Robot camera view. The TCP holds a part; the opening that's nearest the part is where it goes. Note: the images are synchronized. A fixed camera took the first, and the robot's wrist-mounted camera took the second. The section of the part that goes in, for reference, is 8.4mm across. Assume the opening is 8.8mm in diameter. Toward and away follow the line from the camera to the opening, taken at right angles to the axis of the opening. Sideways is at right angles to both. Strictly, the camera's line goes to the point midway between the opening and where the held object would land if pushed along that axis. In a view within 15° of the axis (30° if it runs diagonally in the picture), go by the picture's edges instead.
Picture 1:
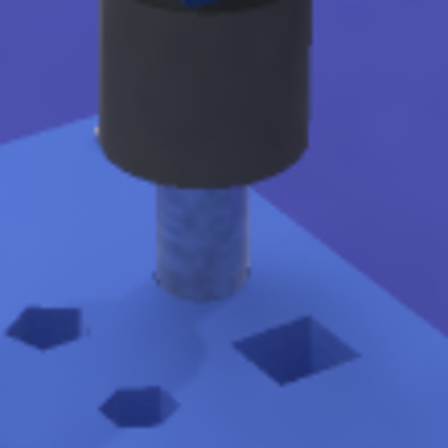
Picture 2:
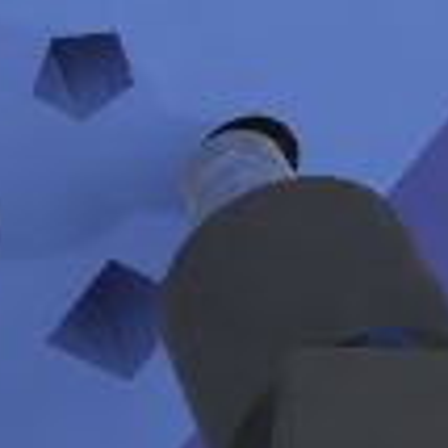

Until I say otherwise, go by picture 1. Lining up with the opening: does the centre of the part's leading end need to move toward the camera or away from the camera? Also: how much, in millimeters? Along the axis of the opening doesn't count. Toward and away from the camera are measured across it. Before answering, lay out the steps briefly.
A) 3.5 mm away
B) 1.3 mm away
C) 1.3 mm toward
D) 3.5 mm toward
Picture 1: tip at (201, 278), opening at (201, 273)
Picture 2: tip at (231, 174), opening at (245, 164)
Let g be the gap along the axis, d the offset away from picture 1's camera, and s the offset to the right in picture 1
s ≈ 0.0 mm
In picture 1 it looks -0.4 mm out along the axis: 0.86 g + 0.51 d = -0.4
In picture 2 it looks -1.3 mm across the axis (right is positive): 1.0 d - 0.06 s = -1.3
Solving: g = 0.3 mm, d = -1.3 mm
Answer: B
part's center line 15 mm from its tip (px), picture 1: (204, 134)
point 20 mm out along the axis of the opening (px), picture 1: (197, 81)
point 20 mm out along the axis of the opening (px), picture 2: (325, 315)
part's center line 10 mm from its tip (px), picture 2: (268, 249)
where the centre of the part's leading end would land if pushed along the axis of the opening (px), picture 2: (230, 172)
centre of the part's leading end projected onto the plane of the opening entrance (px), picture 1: (201, 281)
